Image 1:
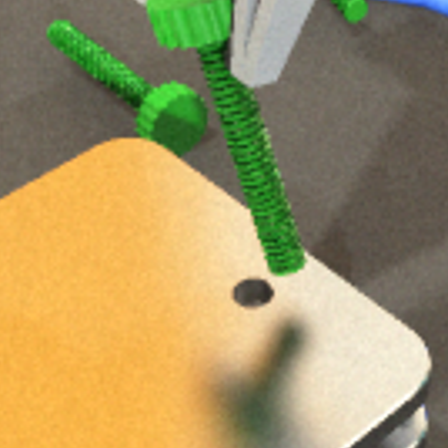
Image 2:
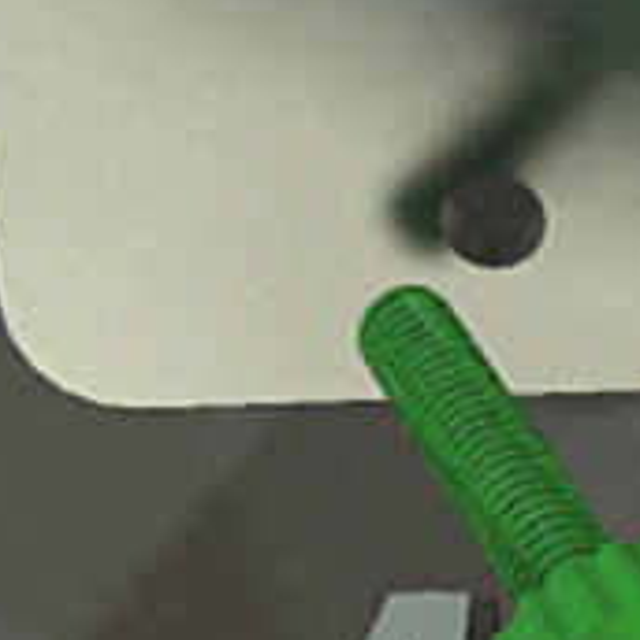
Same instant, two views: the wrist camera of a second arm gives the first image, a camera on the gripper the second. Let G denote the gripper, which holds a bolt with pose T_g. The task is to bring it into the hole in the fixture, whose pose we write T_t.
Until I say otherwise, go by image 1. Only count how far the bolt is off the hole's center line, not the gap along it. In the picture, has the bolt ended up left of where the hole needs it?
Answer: No

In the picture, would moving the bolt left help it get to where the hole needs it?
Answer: Yes

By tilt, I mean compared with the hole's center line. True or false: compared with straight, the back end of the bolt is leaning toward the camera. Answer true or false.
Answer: false

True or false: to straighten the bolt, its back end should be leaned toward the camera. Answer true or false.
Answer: true

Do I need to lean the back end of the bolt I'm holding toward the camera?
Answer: Yes.

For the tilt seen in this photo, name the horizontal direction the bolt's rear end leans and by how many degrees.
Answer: Left, 12°

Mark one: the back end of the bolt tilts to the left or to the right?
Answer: left

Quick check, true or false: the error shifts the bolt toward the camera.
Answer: True
